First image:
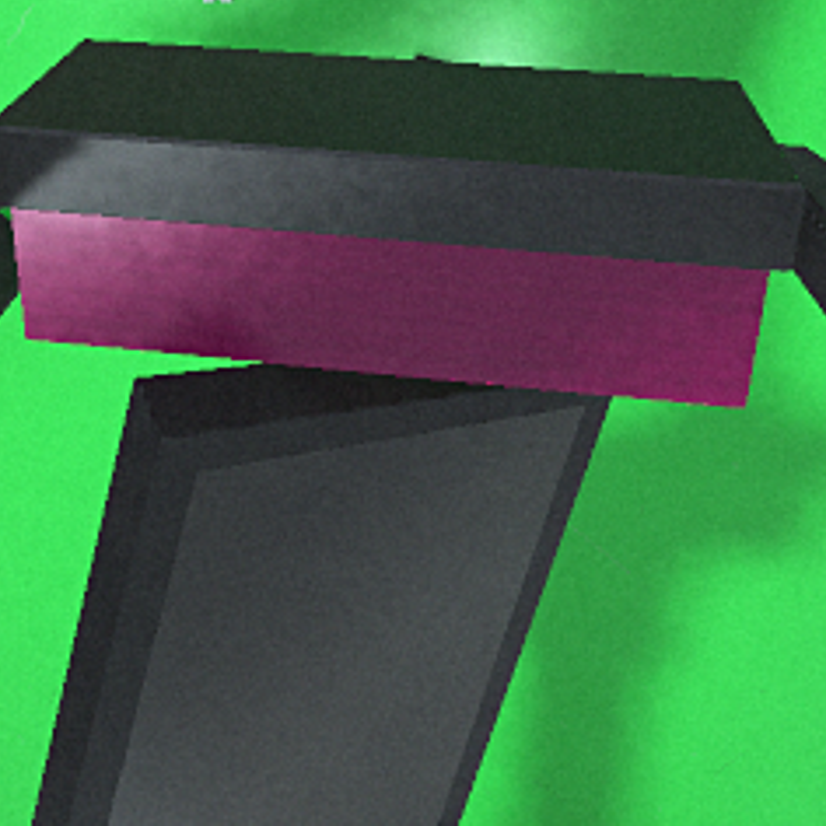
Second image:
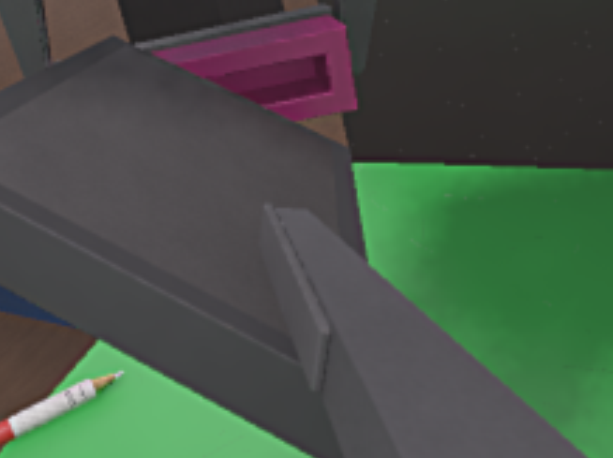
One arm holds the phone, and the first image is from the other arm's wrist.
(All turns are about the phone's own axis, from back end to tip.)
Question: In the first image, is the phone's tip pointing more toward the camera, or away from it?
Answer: toward
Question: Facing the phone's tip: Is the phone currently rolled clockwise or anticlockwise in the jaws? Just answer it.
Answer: anticlockwise
